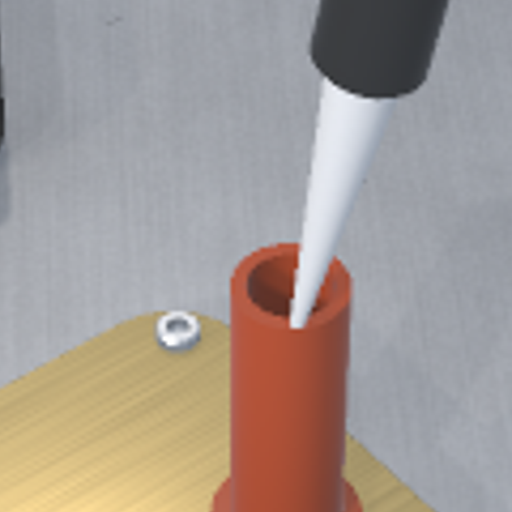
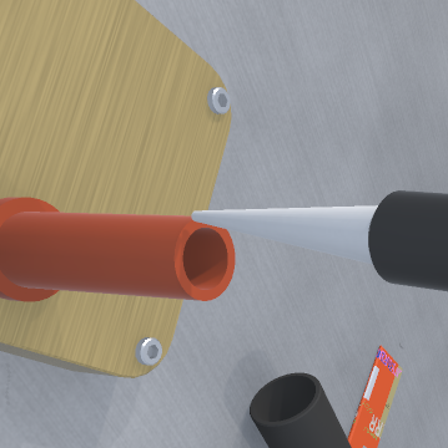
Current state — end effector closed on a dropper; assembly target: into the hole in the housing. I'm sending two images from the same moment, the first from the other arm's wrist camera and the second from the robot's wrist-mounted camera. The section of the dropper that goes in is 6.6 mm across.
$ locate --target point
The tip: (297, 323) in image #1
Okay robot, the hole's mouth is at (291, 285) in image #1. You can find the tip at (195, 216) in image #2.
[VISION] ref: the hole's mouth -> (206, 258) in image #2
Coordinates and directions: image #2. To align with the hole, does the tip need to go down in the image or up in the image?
down

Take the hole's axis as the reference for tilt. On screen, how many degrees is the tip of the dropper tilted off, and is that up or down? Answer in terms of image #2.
3°, up

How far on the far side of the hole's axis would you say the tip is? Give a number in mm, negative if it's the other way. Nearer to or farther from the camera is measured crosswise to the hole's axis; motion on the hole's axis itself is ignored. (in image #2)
-3.7

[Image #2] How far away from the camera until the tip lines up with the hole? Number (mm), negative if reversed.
3.7

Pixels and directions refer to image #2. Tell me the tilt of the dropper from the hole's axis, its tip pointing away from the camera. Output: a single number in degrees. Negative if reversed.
9
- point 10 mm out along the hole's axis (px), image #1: (293, 204)
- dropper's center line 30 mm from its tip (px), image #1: (365, 72)
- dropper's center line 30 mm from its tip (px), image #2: (386, 236)
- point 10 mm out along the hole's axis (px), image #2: (269, 262)
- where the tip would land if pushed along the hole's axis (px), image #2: (184, 215)
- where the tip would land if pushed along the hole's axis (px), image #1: (297, 337)

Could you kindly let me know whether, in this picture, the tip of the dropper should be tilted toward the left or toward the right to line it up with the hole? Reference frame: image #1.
The tip should be tilted toward the right.

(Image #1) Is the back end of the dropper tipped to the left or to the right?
right
